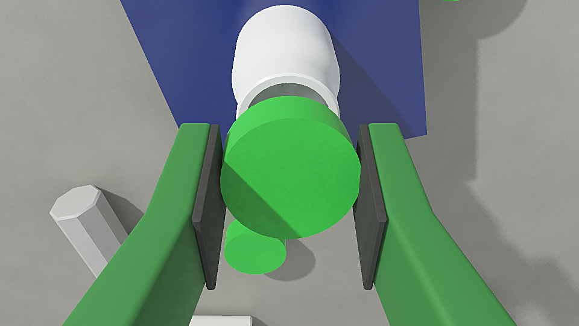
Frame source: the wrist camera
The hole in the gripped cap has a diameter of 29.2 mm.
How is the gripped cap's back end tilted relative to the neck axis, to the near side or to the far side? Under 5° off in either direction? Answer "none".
Near side
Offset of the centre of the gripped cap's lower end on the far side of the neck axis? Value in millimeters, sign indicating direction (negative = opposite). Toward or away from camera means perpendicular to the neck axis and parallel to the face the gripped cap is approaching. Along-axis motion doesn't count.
4.7
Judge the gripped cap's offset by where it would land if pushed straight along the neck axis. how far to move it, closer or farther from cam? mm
closer, 4.7 mm
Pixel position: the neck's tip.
(288, 121)
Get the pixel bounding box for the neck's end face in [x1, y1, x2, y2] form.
[238, 76, 337, 161]
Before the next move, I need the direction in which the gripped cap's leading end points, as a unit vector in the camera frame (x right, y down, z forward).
[-0.07, -0.49, 0.87]
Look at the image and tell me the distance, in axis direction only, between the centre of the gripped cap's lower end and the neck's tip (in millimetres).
9.3 mm
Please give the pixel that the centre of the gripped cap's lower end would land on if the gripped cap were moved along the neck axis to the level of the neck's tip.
(286, 136)
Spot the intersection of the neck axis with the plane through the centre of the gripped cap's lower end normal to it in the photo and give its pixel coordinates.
(289, 140)
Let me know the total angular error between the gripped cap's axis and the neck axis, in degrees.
8°
